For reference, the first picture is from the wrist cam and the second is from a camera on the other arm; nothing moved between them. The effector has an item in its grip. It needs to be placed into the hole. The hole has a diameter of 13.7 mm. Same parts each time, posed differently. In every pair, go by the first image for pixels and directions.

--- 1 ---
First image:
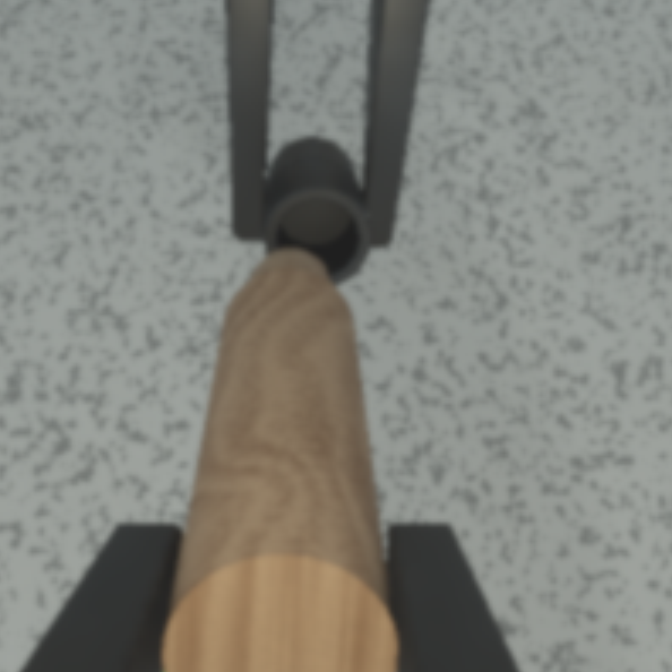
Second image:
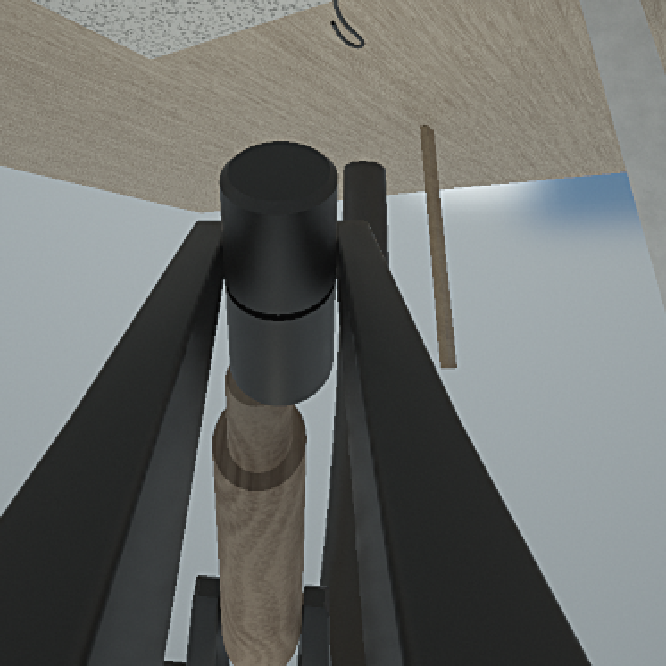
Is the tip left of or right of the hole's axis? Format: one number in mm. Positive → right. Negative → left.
-5
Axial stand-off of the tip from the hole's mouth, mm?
10 mm

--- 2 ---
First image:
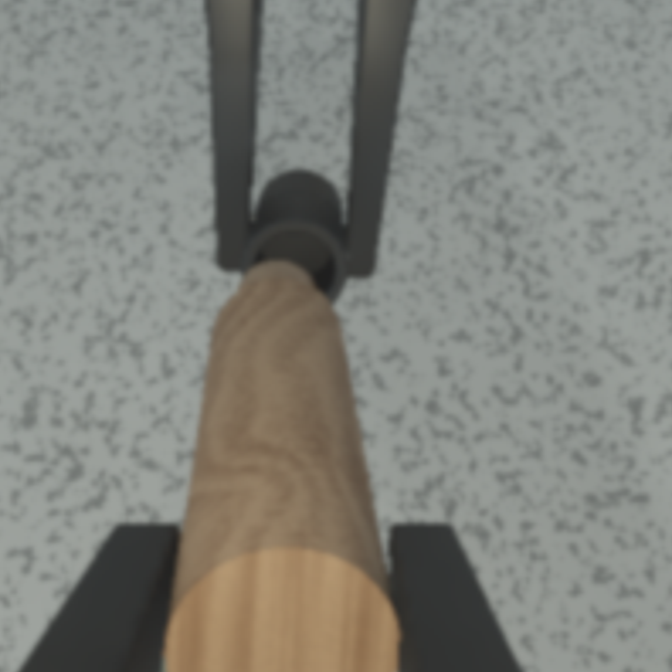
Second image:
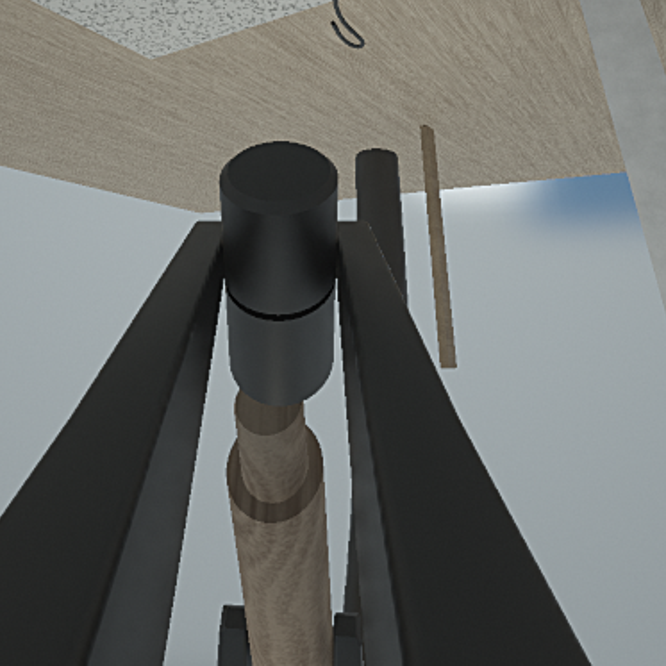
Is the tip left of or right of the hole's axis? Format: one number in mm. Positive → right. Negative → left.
-2
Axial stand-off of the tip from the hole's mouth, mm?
12 mm

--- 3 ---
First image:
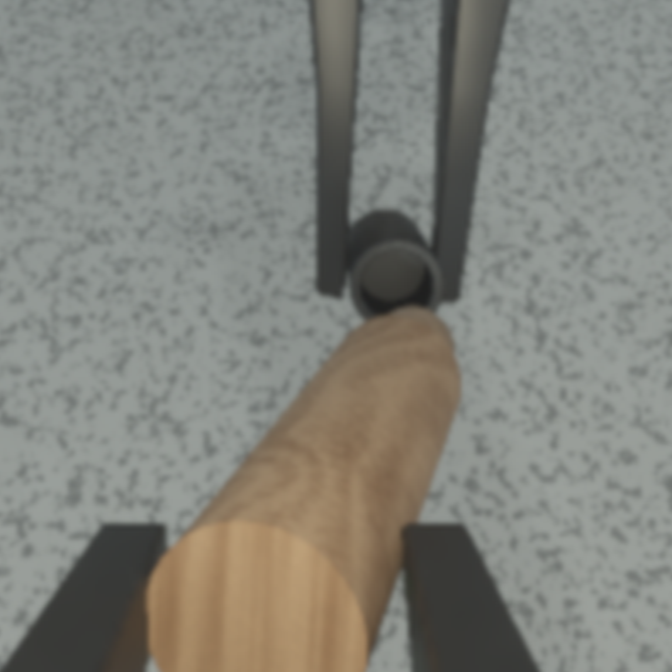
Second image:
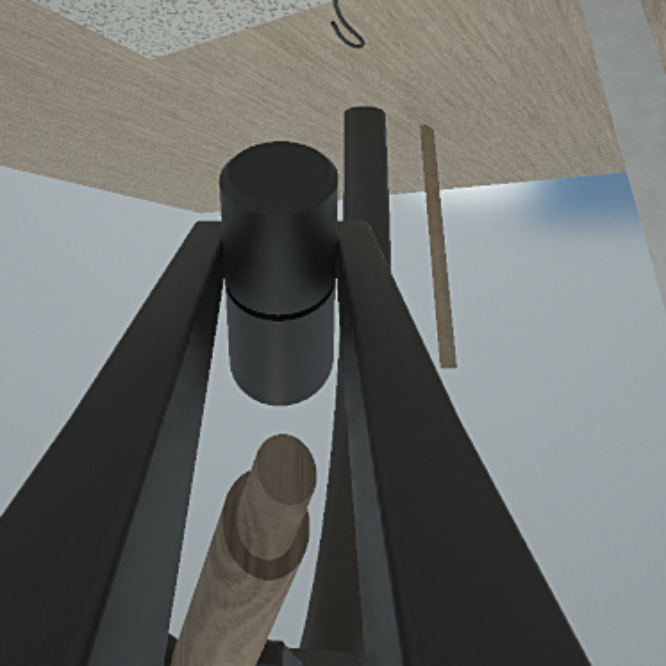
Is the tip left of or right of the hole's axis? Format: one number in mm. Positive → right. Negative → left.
0
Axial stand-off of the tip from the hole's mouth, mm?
31 mm
